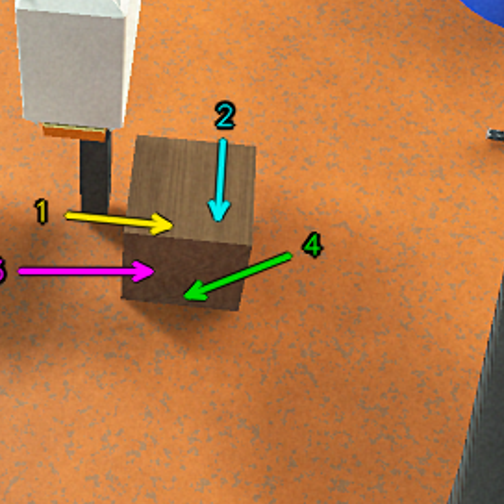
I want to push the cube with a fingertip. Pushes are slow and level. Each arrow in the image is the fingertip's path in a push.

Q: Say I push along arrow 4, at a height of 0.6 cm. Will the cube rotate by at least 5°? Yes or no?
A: Yes
